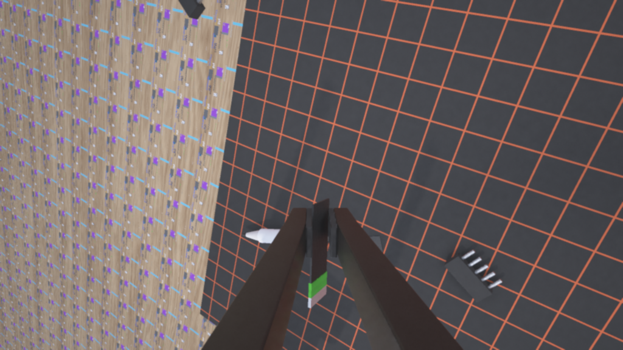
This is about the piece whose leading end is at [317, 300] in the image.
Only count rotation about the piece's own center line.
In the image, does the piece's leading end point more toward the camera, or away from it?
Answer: Away
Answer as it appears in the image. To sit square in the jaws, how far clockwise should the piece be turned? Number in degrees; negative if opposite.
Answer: -29
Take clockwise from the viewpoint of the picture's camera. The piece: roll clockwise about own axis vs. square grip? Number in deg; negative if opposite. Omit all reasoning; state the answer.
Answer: 29
